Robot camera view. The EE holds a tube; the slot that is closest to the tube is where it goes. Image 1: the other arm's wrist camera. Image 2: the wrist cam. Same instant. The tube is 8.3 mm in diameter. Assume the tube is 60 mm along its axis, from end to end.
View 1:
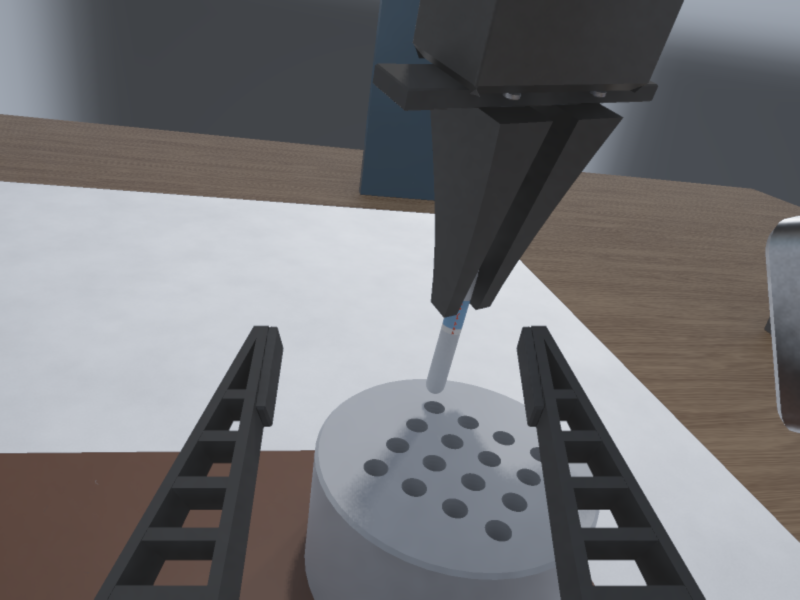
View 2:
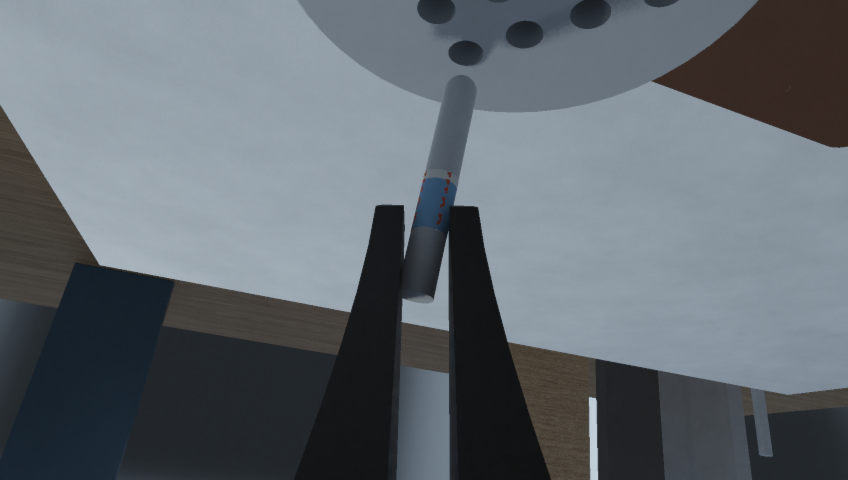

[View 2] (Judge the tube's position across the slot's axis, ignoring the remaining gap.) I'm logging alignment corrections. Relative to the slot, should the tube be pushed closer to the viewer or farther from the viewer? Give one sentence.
It should be pushed closer to the viewer.
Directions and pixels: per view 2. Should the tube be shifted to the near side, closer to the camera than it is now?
Yes
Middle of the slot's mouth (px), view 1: (434, 407)
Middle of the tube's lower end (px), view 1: (433, 392)
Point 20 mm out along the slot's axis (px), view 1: (442, 367)
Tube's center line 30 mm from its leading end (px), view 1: (450, 330)
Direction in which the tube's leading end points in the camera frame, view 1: [-0.22, 0.90, 0.36]
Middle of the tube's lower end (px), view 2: (463, 79)
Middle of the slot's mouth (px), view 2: (465, 53)
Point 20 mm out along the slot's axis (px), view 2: (460, 117)
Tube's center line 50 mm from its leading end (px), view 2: (424, 254)
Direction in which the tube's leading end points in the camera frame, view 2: [0.20, -0.90, 0.39]
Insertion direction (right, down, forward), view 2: [0.10, -0.91, 0.40]
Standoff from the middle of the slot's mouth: 5.9 mm
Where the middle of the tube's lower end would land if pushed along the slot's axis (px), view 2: (465, 61)
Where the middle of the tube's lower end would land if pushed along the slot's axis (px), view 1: (430, 403)
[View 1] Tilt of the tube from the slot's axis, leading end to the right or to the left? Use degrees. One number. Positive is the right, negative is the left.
-4
